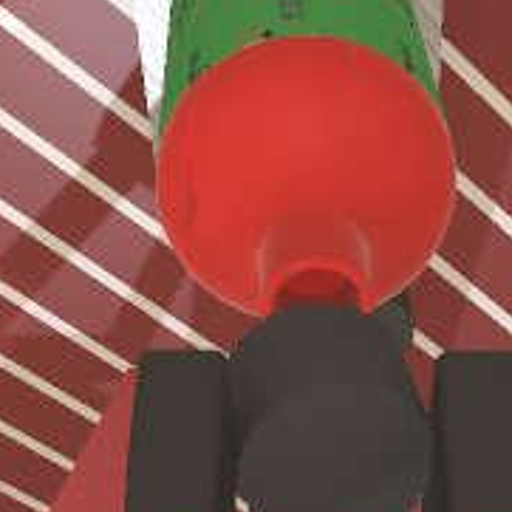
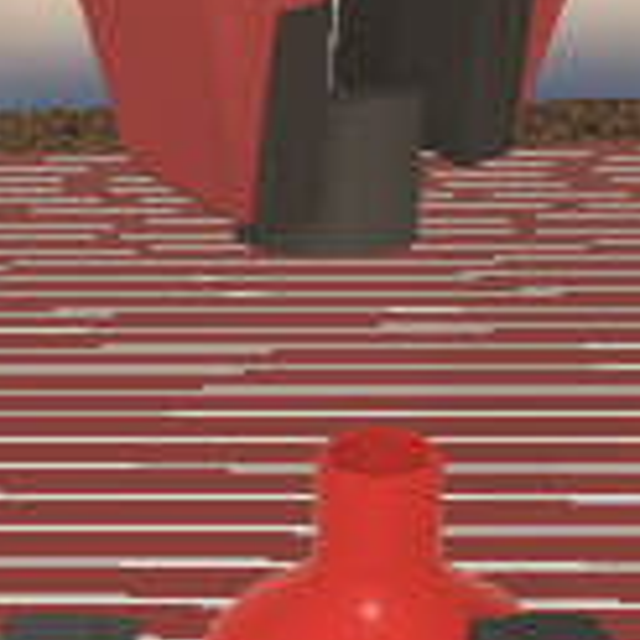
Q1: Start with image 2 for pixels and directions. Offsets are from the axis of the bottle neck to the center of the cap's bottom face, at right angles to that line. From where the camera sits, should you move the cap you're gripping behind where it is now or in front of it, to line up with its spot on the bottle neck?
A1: In front
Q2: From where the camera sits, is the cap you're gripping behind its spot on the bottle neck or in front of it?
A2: Behind
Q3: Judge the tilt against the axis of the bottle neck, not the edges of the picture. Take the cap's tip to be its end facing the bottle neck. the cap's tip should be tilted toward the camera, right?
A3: no
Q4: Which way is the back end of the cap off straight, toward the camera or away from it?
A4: Away from the camera, by 7°.
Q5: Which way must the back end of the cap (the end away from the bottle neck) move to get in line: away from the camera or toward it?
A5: Toward it
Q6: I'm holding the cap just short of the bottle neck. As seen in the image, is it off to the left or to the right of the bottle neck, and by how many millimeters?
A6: To the left, 5.4 mm
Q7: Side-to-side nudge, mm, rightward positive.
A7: 5.4 mm
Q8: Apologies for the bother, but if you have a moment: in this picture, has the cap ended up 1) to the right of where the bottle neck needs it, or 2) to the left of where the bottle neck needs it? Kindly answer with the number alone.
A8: 2
